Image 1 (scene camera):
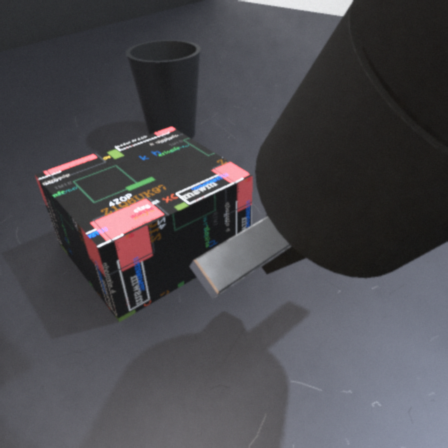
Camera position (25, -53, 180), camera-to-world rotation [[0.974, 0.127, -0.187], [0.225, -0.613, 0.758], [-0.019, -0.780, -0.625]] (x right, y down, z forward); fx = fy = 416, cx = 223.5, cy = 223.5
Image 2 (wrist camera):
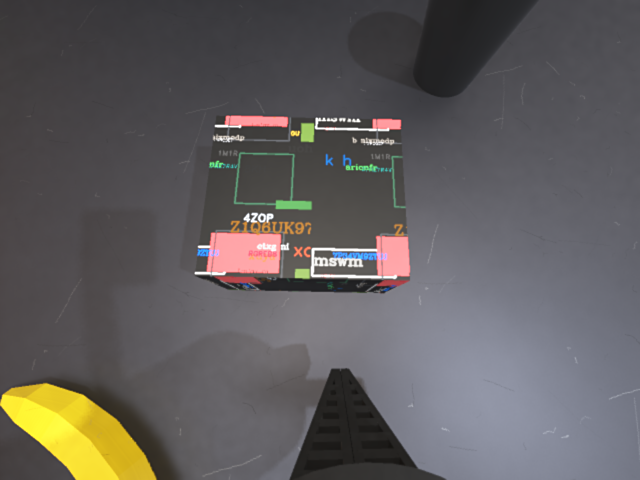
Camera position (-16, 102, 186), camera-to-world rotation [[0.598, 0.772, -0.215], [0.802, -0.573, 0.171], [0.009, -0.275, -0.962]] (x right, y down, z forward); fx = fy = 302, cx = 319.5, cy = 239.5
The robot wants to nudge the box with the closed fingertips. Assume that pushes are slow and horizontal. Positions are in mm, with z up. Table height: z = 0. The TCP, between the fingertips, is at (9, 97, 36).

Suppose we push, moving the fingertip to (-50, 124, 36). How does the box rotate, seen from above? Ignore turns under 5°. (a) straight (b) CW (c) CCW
a
